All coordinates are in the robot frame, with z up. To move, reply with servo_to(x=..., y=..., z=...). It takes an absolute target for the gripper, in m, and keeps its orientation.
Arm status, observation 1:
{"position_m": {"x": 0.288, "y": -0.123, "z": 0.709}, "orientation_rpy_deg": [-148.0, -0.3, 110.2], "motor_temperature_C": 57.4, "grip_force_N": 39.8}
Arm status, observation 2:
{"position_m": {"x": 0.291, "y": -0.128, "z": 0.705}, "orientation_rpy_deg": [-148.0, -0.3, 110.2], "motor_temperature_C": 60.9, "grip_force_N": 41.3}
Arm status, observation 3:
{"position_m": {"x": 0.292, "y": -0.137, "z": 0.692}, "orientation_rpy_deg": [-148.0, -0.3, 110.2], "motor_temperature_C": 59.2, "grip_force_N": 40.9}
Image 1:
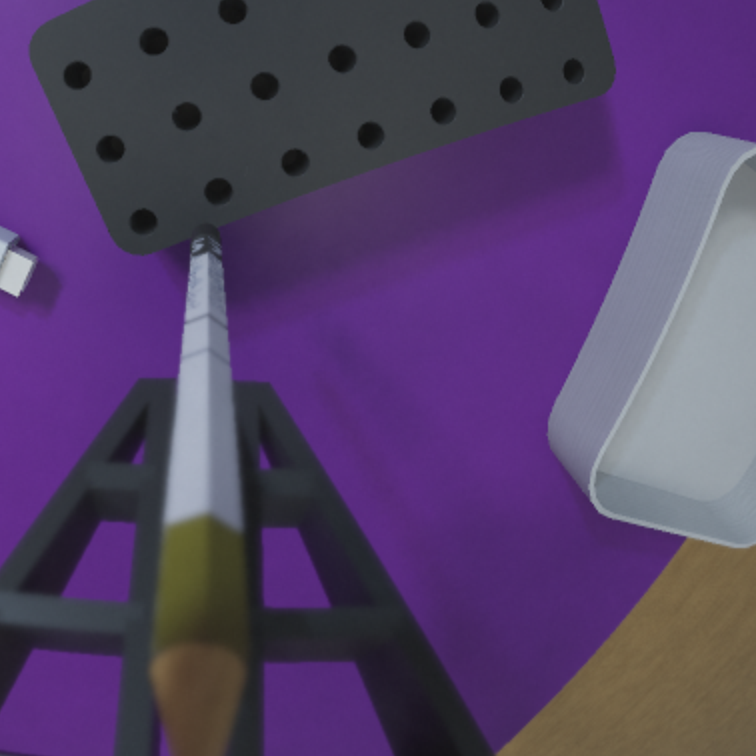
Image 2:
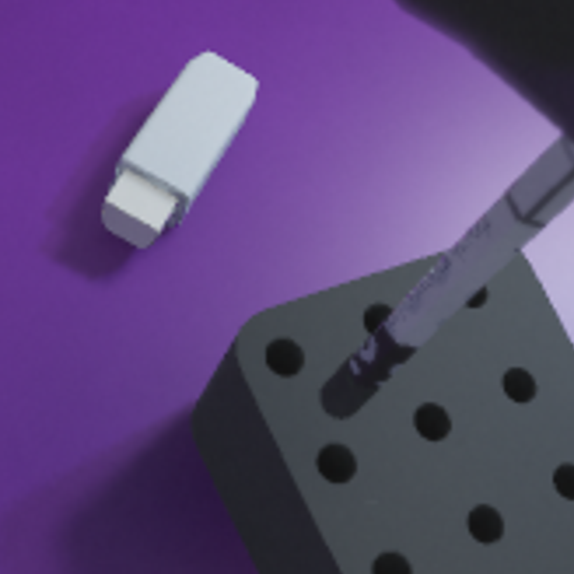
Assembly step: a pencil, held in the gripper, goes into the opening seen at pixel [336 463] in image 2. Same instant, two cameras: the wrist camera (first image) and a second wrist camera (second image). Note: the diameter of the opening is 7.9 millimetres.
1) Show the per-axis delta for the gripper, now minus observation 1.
{"x": 0.004, "y": -0.014, "z": -0.017}
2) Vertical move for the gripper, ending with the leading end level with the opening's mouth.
servo_to(x=0.292, y=-0.137, z=0.668)
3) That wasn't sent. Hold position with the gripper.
servo_to(x=0.292, y=-0.137, z=0.692)
